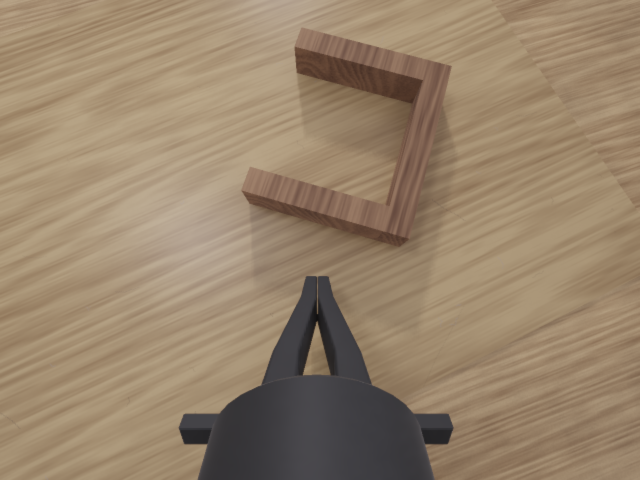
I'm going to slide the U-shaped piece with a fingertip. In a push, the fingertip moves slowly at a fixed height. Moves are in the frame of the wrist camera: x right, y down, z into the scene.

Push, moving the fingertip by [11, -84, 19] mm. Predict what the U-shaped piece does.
It slides, and turns clockwise by about 10° (seen from above).

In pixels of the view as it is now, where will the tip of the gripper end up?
[334, 150]

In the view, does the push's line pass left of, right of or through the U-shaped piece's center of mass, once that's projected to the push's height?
Left of it

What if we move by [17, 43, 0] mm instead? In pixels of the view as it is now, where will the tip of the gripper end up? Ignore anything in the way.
[347, 365]
